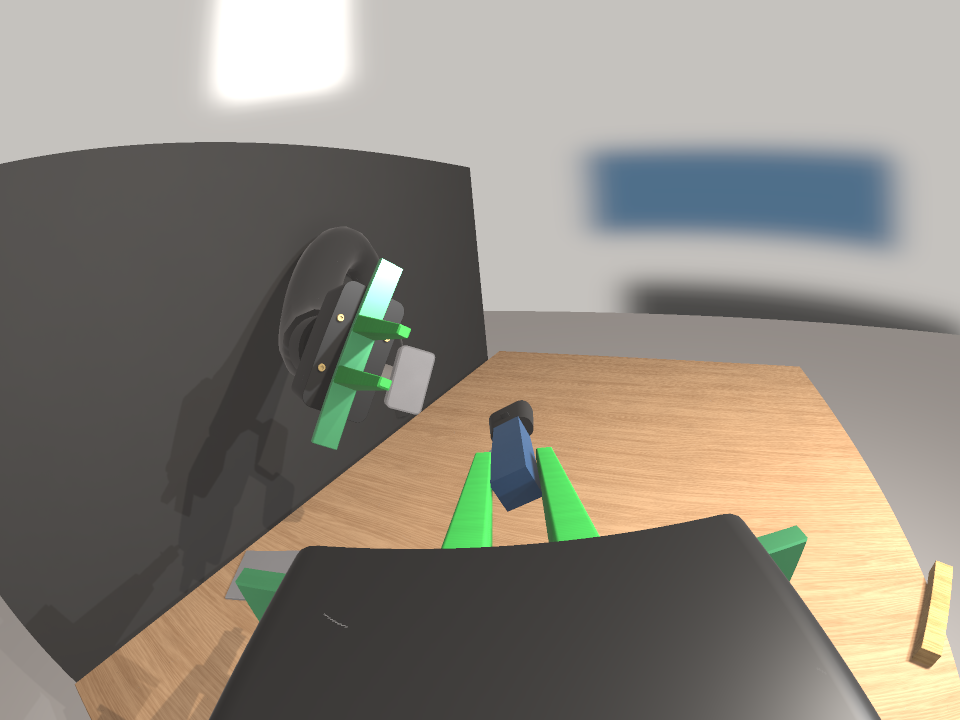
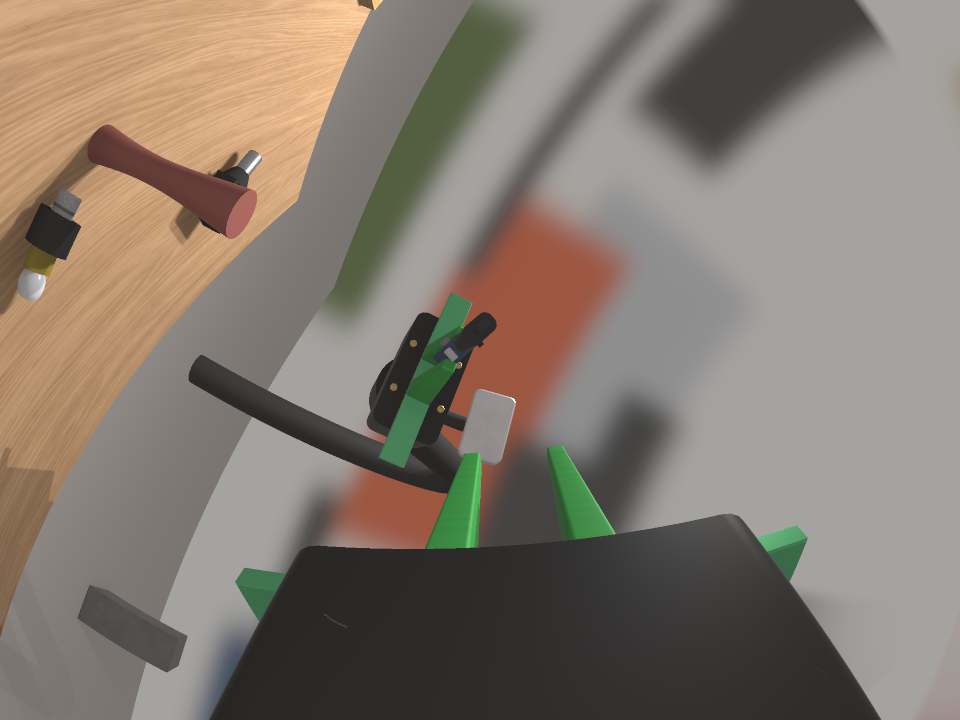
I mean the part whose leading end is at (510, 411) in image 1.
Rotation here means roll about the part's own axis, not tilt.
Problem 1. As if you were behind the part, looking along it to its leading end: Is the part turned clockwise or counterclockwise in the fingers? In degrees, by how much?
23.7 degrees counterclockwise
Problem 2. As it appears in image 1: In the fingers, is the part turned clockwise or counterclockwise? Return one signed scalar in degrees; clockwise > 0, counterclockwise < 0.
-23.7
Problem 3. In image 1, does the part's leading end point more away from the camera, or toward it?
Away
